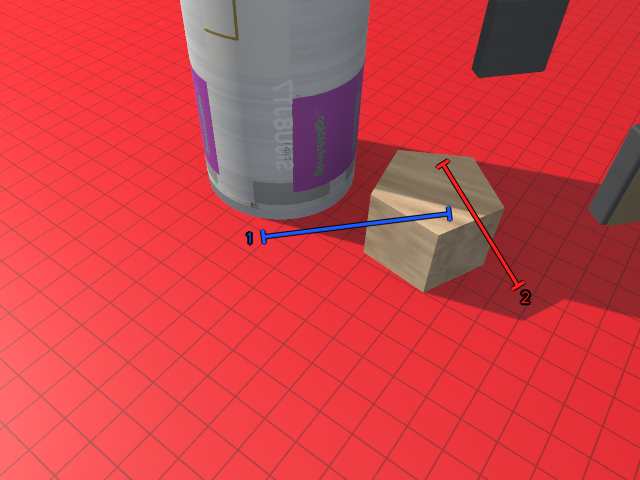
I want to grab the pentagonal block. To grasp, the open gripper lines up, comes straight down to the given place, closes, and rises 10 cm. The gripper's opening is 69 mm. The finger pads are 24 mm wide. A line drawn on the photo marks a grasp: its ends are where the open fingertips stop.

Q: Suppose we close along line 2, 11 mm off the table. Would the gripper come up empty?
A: No.
